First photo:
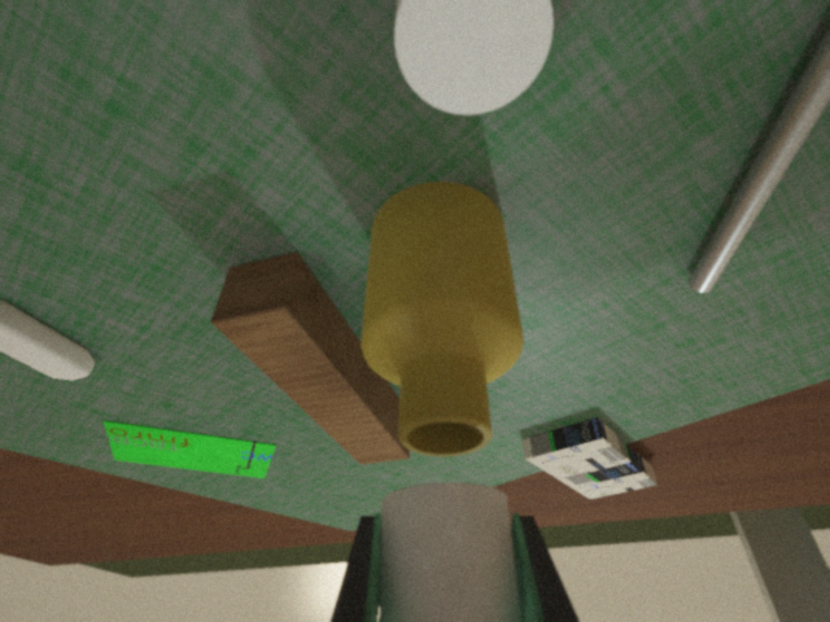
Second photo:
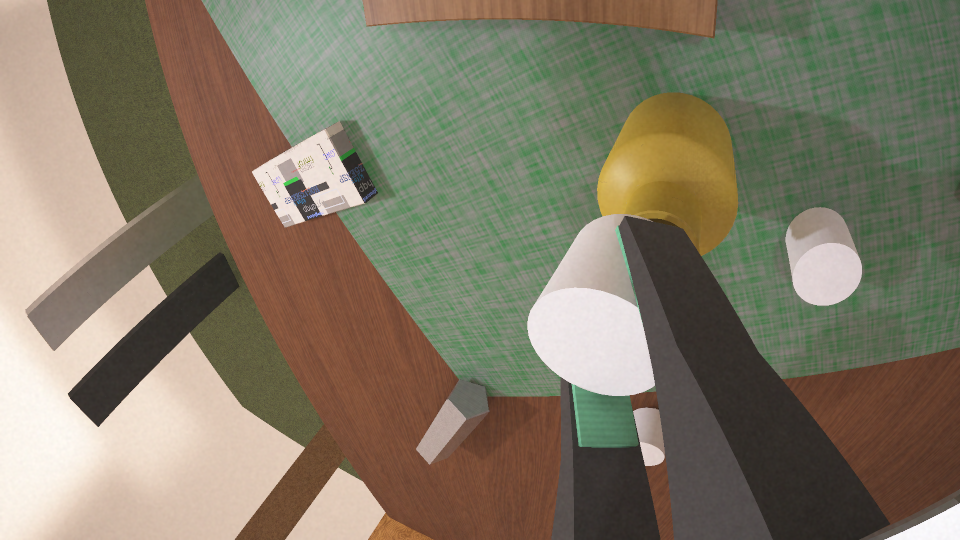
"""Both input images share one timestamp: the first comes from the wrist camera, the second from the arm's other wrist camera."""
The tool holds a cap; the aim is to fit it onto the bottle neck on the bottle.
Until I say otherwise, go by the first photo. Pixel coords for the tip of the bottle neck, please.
(445, 439)
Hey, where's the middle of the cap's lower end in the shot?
(444, 500)
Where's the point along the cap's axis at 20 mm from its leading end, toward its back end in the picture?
(449, 611)
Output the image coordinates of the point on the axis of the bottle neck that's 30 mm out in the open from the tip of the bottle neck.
(451, 597)
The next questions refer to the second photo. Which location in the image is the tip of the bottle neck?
(656, 249)
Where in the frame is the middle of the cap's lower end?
(629, 267)
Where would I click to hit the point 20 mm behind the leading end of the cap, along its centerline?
(602, 331)
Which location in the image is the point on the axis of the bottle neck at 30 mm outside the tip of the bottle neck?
(633, 341)
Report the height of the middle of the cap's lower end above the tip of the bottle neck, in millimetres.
11.5 mm
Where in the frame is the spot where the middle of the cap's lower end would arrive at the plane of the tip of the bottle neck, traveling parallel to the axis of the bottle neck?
(638, 238)
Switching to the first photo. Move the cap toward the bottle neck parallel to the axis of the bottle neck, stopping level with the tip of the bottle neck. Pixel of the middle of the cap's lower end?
(442, 448)
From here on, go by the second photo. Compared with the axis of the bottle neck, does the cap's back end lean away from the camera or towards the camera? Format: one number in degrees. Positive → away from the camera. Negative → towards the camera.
0.5
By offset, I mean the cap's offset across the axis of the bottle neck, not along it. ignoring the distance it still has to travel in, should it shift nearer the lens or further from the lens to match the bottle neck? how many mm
further from the lens, 1.7 mm
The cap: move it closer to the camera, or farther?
Farther
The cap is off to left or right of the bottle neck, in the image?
Left
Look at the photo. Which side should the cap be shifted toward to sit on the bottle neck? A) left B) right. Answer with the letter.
B
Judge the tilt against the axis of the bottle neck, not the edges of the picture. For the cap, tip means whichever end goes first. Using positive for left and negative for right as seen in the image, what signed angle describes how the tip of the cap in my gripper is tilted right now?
-3.2°
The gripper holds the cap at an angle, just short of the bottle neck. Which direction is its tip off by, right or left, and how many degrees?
Right, 3.2 degrees
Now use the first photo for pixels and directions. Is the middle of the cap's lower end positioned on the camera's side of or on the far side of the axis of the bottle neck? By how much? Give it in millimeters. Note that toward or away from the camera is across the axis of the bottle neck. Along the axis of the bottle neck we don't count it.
Far side, 5.1 mm
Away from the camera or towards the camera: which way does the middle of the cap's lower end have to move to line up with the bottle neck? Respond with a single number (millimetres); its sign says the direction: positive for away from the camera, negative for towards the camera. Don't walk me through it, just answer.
-5.1
